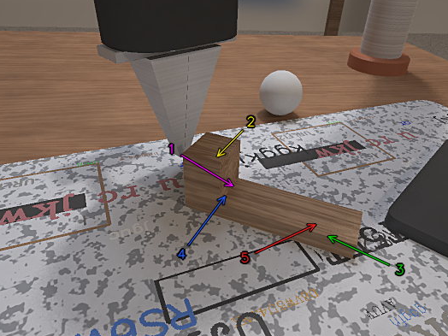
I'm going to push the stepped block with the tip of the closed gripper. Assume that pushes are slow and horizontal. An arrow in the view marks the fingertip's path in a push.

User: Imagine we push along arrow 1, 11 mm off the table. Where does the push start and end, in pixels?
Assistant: From (181, 155) to (232, 185)

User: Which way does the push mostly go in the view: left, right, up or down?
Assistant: right

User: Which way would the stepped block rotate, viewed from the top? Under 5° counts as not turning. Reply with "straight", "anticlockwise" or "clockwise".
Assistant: straight
